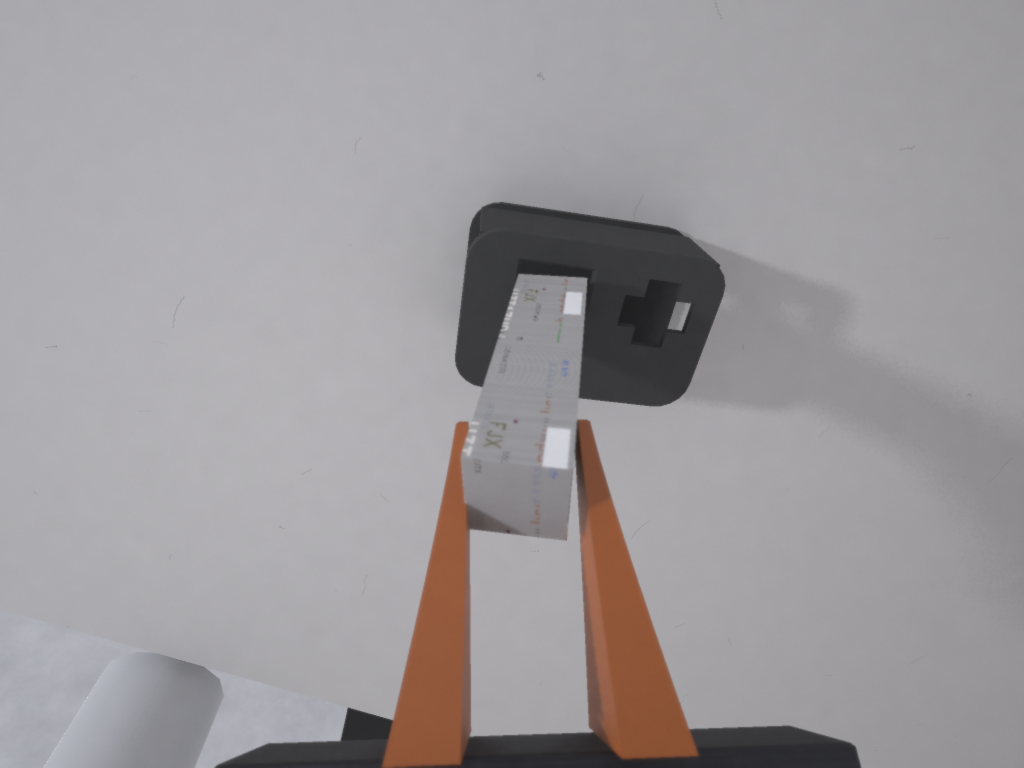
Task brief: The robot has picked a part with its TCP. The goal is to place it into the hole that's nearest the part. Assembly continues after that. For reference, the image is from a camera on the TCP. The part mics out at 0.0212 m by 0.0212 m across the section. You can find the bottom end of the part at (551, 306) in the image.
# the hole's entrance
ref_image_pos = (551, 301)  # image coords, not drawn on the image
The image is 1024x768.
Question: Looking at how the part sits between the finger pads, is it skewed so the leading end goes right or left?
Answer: right
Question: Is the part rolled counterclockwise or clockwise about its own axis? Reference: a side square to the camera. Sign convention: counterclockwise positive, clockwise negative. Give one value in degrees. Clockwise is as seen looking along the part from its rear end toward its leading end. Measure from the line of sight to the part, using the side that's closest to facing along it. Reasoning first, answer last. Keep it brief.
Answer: Across its leading end, its midline runs from (518, 304) to (584, 308)
Square to the camera, that would run from (518, 300) to (584, 311)
So it's rolled about 7° counterclockwise
Answer: 7
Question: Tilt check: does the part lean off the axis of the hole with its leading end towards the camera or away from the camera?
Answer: towards
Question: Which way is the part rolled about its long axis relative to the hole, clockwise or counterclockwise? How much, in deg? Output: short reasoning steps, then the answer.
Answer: Across its leading end, its midline runs from (518, 304) to (584, 308)
Matched to the hole, that would run from (519, 299) to (583, 312)
So it's rolled about 9° counterclockwise
Answer: 9 degrees counterclockwise
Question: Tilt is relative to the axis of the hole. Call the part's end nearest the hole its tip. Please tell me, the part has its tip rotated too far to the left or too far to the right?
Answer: Too far to the right.
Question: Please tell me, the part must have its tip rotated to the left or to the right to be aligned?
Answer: To the left.
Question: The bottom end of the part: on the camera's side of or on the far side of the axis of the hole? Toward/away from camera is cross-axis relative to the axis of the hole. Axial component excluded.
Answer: camera's side
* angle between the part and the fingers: 29 degrees
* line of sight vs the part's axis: 28 degrees
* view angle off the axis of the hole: 23 degrees
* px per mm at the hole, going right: 3.0
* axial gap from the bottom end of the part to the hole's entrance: 5.9 mm
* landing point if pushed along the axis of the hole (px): (549, 299)
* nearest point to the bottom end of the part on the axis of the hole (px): (552, 308)
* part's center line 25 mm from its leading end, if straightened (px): (560, 341)
